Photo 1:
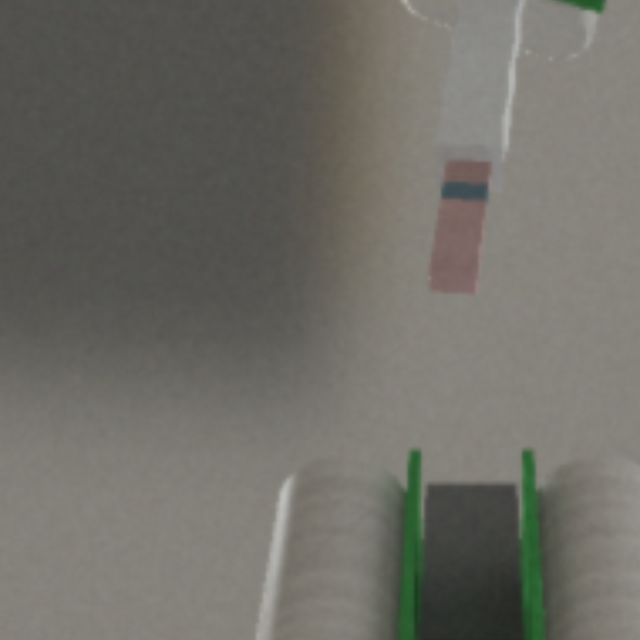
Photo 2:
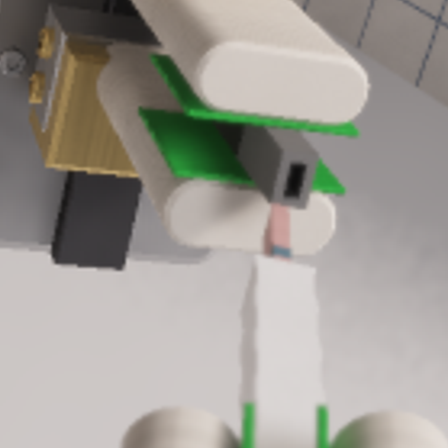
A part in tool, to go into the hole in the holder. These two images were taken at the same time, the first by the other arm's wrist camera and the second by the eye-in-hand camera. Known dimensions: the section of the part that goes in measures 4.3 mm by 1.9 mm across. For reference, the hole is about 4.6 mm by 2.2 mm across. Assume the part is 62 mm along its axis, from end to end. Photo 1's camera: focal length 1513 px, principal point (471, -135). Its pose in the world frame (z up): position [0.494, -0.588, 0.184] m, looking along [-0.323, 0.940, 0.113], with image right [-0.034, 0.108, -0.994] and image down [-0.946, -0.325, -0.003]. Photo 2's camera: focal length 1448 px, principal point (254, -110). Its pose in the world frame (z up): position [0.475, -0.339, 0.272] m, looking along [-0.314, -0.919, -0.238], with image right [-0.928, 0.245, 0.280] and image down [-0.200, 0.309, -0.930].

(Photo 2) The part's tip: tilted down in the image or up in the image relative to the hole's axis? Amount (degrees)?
up, 2 degrees

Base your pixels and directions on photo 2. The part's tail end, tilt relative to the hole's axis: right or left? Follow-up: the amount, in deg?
left, 16 degrees

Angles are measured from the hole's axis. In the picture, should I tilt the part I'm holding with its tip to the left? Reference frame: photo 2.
Yes

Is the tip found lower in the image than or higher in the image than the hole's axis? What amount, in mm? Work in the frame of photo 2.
higher, 3.6 mm
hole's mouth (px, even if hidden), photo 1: (471, 507)
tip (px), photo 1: (452, 286)
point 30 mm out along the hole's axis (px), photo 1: (471, 286)
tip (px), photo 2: (275, 221)
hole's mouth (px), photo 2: (295, 180)
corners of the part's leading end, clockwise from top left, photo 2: (272, 202), (288, 206), (279, 240), (262, 237)
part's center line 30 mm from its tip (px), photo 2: (280, 379)
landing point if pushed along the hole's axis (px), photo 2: (233, 160)
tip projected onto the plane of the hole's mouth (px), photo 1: (449, 419)

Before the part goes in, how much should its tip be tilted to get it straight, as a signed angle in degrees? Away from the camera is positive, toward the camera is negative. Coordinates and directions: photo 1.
-15°
